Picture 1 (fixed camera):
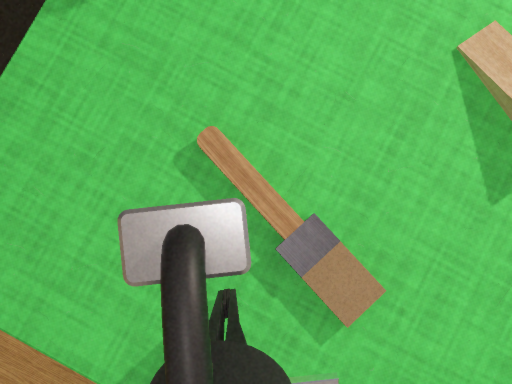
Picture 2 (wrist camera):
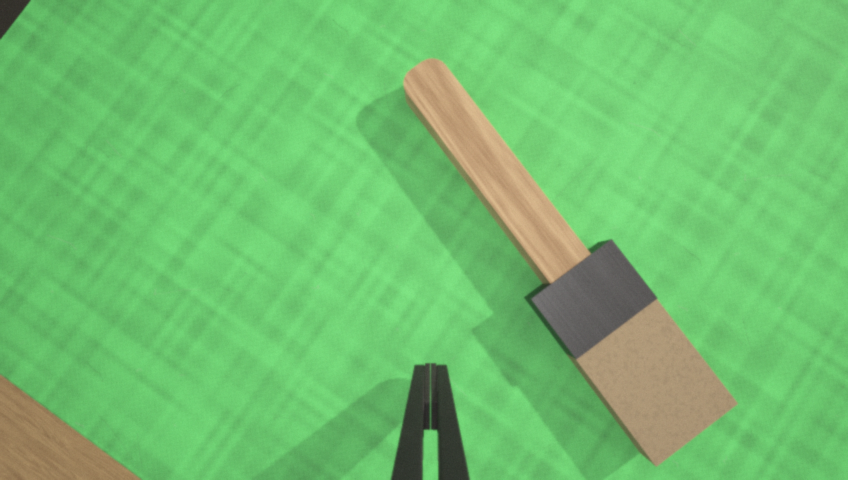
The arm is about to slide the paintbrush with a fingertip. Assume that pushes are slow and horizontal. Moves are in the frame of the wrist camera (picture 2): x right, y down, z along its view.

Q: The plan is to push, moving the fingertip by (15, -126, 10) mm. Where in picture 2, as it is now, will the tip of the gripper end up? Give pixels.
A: (468, 44)

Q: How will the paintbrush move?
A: It slides, and turns clockwise by about 15° (seen from above).
